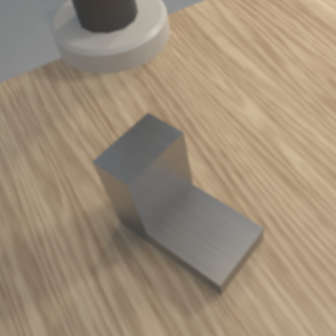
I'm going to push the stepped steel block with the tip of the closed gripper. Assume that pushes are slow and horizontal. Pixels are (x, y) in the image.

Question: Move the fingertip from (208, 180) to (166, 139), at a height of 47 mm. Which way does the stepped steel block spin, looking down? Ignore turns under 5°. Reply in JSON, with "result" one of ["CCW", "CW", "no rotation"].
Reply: {"result": "CCW"}
